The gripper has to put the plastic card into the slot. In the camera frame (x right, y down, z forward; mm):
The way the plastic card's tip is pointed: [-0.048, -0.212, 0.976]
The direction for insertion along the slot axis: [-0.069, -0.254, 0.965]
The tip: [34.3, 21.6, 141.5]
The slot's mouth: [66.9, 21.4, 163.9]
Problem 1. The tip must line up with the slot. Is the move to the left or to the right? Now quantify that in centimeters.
3.40 cm right
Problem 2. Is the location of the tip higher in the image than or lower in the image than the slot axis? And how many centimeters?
0.56 cm higher
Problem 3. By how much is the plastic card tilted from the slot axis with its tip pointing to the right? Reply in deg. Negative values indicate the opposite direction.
+1
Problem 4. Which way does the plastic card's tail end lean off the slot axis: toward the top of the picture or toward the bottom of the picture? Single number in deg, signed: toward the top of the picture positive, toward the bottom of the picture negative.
+2
